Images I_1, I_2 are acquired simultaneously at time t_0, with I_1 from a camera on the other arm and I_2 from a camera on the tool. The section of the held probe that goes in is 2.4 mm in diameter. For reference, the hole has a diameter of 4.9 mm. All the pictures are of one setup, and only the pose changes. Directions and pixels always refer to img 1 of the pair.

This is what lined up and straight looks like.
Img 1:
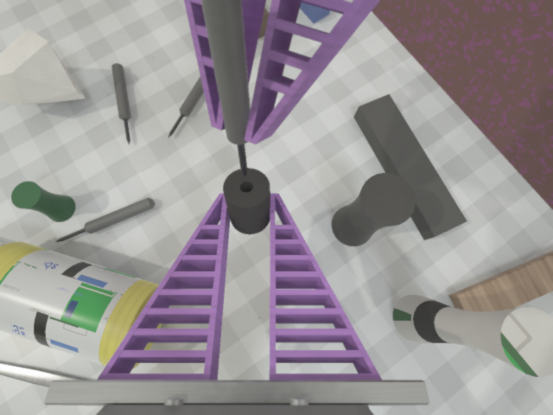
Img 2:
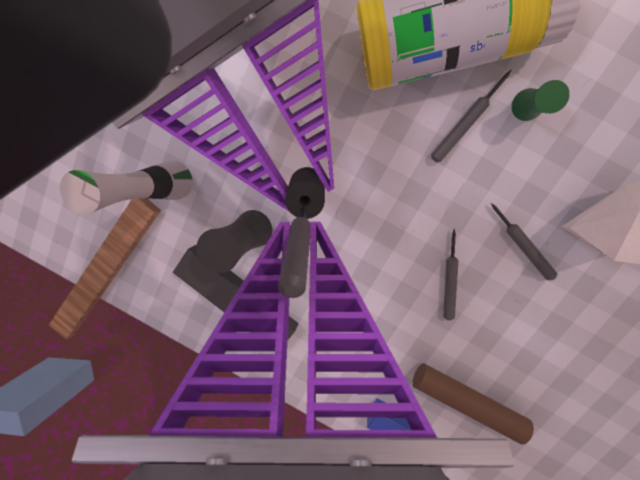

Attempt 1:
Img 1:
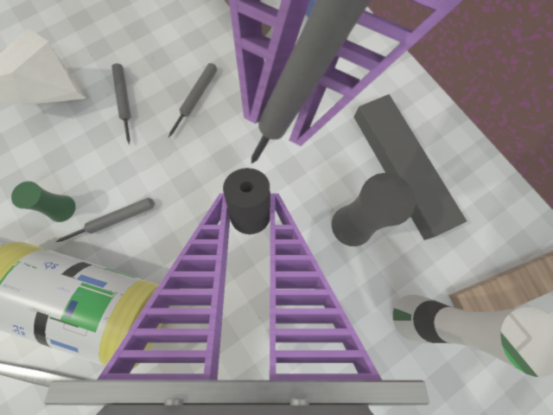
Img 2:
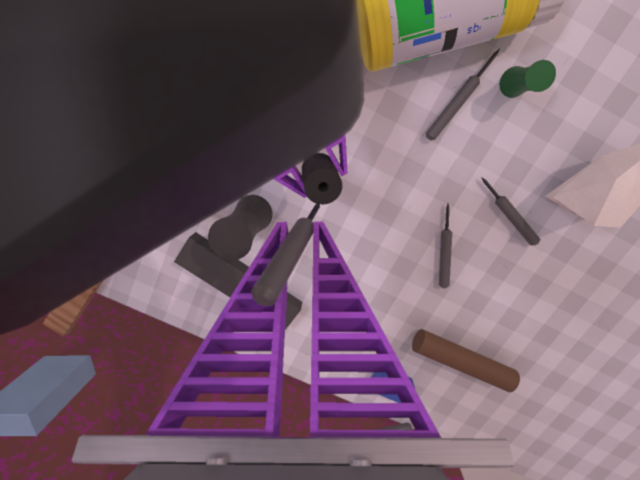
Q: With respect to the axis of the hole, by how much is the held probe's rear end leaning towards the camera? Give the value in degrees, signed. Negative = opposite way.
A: 11
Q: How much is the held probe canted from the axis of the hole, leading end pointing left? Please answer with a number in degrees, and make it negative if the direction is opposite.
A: 17
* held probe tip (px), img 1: (251, 163)
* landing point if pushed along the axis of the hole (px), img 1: (254, 190)
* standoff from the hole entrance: 16.1 mm

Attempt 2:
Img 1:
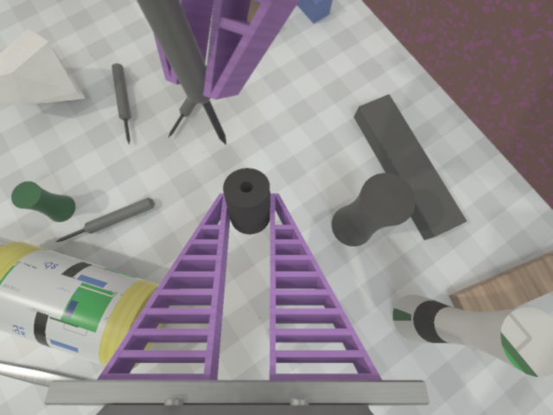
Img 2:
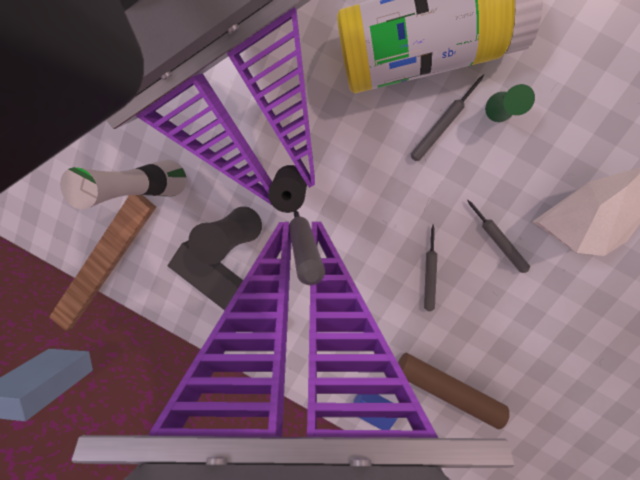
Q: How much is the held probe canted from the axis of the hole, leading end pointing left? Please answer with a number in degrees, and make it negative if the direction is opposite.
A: -10
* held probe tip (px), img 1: (225, 144)
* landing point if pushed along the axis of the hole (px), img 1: (233, 181)
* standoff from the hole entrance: 20.5 mm

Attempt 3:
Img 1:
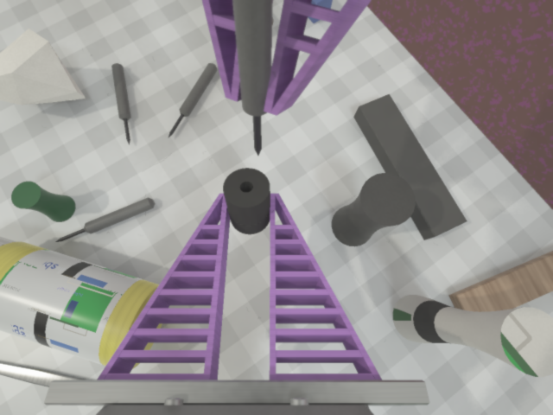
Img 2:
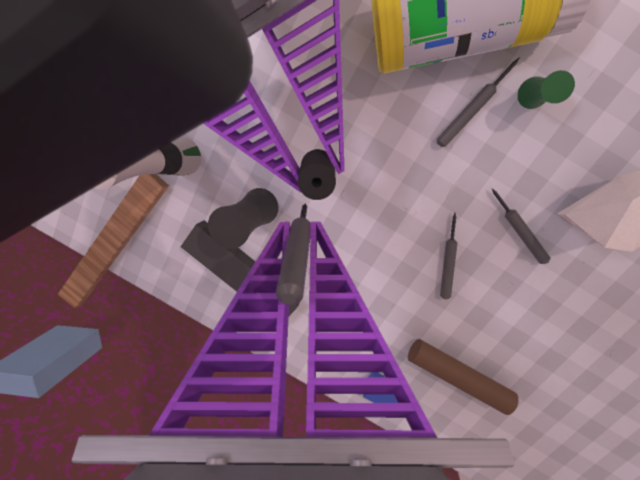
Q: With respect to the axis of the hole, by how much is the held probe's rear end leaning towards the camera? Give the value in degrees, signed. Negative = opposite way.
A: 1
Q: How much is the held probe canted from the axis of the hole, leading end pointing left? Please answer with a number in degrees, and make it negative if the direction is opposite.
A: 1
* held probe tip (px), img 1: (258, 155)
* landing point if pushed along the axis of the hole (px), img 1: (260, 186)
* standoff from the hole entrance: 17.8 mm

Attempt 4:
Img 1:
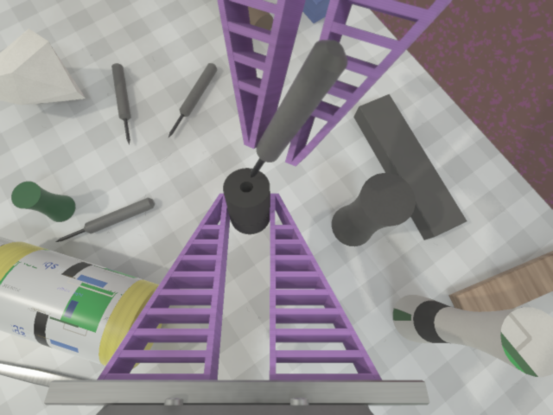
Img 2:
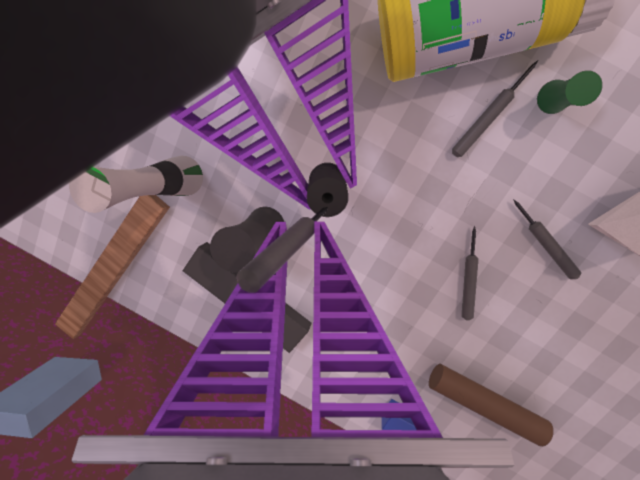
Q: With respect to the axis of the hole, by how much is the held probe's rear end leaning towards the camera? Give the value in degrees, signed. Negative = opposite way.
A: 14
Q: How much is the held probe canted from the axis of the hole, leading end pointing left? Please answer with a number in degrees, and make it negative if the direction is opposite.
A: 17
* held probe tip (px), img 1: (250, 177)
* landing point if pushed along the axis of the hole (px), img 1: (251, 180)
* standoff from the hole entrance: 2.0 mm
